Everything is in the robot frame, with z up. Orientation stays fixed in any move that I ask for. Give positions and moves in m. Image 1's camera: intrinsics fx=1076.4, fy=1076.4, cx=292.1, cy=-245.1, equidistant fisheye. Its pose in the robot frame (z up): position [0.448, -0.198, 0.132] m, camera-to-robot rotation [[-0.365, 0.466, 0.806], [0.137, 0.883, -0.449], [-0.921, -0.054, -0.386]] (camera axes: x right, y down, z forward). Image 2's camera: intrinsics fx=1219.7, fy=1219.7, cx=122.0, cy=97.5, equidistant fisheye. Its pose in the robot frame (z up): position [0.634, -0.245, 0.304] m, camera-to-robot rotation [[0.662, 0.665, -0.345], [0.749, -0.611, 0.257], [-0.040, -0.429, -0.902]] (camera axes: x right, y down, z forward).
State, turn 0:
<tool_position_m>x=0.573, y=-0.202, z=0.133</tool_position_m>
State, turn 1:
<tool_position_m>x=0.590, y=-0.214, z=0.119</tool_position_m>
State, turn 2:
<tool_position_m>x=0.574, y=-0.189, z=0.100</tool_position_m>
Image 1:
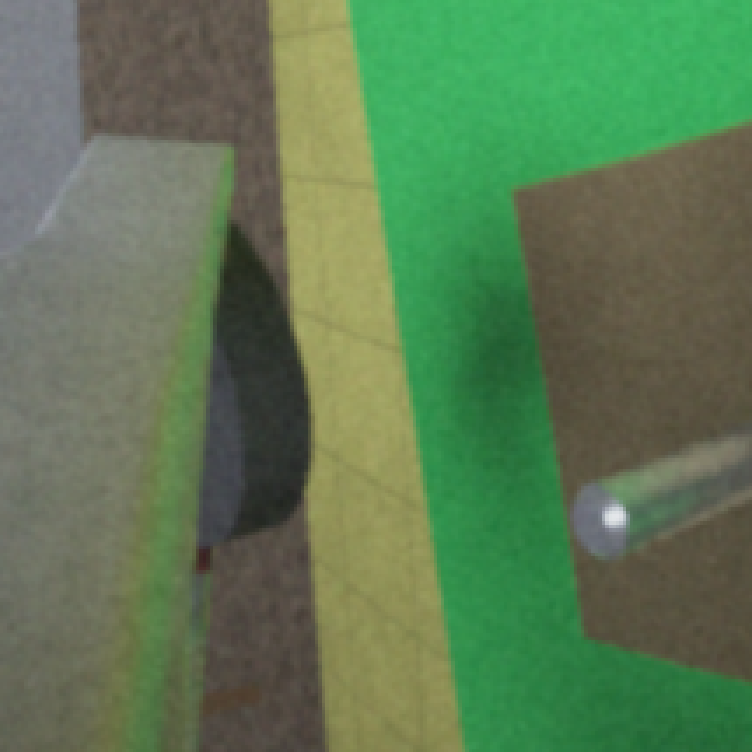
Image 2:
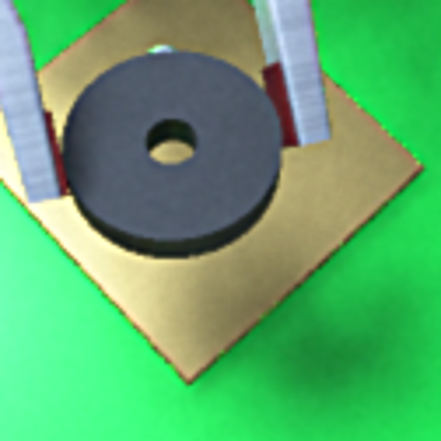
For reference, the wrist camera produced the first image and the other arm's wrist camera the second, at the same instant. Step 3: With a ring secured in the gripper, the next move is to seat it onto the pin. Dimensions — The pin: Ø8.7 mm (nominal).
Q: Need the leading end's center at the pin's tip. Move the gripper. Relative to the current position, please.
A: x=-0.027, y=0.023, z=-0.027
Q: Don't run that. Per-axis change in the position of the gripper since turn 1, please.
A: x=-0.016, y=0.025, z=-0.019
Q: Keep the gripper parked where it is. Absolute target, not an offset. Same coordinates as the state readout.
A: x=0.574, y=-0.189, z=0.100
